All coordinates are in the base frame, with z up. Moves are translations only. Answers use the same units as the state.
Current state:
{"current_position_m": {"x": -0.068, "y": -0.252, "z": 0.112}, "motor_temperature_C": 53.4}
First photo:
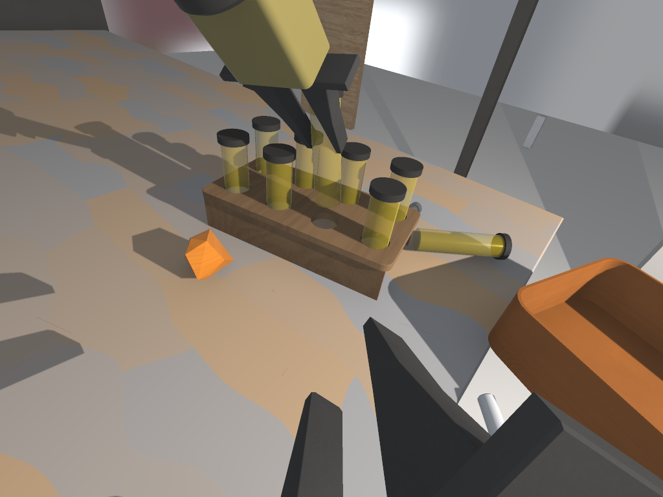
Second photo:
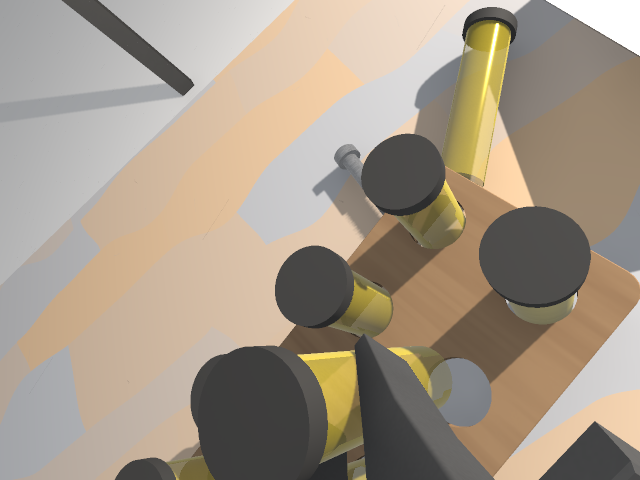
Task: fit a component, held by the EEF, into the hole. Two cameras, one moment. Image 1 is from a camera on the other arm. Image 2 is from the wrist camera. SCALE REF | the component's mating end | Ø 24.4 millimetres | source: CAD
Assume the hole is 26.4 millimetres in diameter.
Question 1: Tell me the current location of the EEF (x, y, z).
{"x": -0.068, "y": -0.252, "z": 0.112}
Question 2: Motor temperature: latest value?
53.4 C
